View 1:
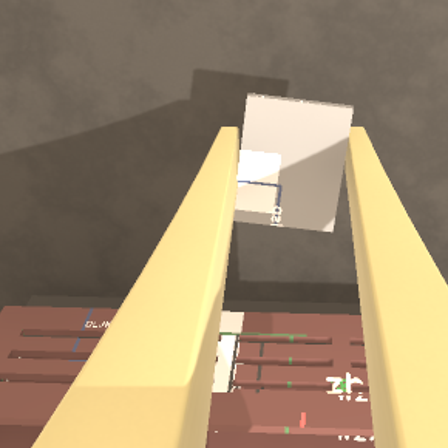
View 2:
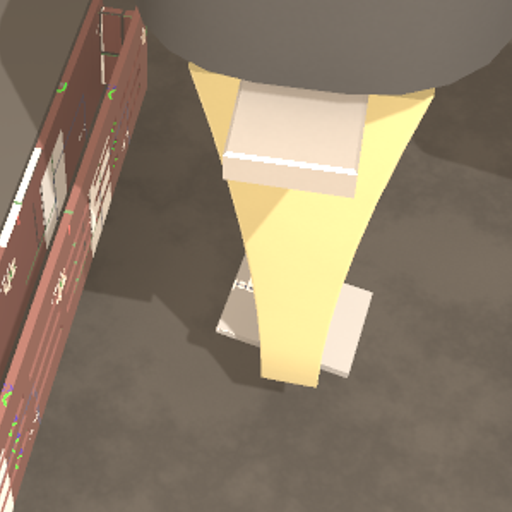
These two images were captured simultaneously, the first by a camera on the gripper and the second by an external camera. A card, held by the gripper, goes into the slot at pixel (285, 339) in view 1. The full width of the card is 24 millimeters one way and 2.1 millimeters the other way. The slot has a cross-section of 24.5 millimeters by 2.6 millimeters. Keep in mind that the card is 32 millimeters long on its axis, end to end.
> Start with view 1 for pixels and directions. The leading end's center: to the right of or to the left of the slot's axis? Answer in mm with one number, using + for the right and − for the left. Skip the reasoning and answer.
-0.6
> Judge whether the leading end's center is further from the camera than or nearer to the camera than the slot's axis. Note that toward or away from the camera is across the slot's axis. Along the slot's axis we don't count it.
nearer
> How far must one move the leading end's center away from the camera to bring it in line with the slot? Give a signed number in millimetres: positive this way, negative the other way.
3.8
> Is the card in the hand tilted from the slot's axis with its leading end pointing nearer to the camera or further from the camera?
nearer
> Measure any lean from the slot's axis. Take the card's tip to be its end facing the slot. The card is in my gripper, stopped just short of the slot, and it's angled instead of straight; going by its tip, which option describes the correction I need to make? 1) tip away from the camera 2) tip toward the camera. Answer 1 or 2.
1
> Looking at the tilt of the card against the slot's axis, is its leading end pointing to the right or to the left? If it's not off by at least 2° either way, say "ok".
left
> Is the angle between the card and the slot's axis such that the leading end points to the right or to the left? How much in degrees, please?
left, 8°
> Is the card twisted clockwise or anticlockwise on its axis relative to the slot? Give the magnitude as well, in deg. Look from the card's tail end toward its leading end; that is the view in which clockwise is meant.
anticlockwise, 2°
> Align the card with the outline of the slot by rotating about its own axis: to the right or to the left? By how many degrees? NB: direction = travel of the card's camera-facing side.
left, 2°
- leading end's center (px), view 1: (282, 224)
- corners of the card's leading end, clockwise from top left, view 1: (232, 216), (332, 227), (332, 232), (231, 221)
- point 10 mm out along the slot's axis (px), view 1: (285, 309)
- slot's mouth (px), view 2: (79, 272)
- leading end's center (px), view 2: (231, 290)
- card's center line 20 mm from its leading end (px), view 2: (311, 317)
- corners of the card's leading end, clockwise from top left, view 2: (246, 250), (245, 255), (215, 332), (216, 327)
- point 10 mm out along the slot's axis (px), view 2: (117, 279)
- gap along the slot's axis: 38.7 mm
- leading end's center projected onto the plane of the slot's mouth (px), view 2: (79, 261)
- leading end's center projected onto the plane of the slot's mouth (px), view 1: (283, 351)
